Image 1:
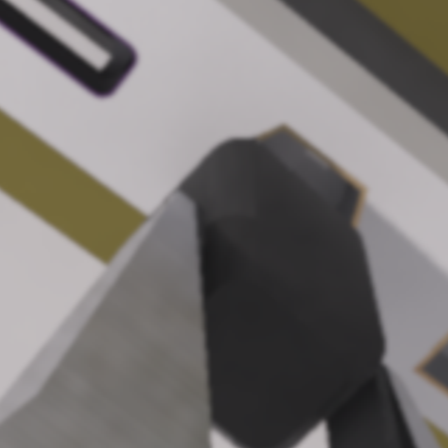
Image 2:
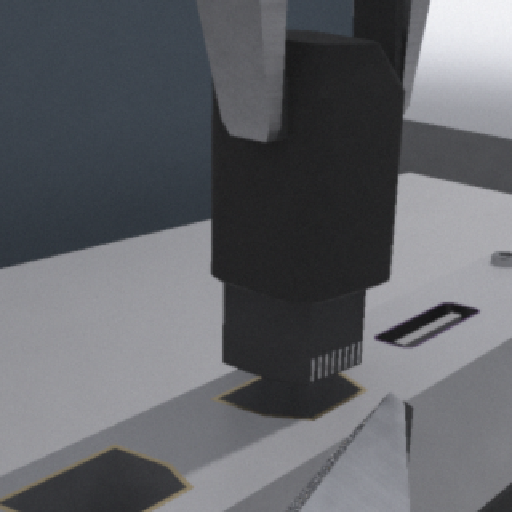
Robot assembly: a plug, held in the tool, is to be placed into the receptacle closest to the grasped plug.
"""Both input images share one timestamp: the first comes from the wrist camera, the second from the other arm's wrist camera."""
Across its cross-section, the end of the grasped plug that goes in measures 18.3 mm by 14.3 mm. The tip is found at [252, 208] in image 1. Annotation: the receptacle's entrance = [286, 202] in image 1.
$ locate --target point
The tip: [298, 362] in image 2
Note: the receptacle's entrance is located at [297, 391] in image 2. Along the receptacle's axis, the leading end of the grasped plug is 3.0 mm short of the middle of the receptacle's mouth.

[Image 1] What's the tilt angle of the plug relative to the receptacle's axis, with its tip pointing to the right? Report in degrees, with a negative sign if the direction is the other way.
1
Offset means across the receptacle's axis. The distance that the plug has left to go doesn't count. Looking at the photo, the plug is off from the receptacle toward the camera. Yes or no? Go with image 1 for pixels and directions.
Yes
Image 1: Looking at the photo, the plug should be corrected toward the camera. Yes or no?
No
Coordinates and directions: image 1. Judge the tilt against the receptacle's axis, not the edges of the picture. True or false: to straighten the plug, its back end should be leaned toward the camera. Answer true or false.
false
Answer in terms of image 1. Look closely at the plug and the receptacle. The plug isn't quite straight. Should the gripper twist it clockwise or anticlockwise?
anticlockwise
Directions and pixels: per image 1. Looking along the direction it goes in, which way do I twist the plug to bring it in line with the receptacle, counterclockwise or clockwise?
Twist it 4° counterclockwise.
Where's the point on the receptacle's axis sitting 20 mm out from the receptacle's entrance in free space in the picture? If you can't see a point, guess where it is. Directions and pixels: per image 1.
[292, 263]
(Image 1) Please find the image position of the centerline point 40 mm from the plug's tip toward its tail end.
[251, 337]
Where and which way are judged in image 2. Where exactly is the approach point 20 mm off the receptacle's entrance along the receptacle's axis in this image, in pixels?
[297, 263]
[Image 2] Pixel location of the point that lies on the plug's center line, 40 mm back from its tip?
[310, 90]
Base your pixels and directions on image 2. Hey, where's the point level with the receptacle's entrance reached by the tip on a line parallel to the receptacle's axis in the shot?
[298, 380]
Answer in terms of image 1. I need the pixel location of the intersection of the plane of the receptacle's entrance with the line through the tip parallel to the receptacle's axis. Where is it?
[252, 199]
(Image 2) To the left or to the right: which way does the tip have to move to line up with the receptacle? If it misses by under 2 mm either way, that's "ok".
ok
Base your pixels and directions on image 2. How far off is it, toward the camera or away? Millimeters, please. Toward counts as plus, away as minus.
-4.4 mm
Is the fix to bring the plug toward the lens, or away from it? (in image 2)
Toward the lens, 4.4 mm.
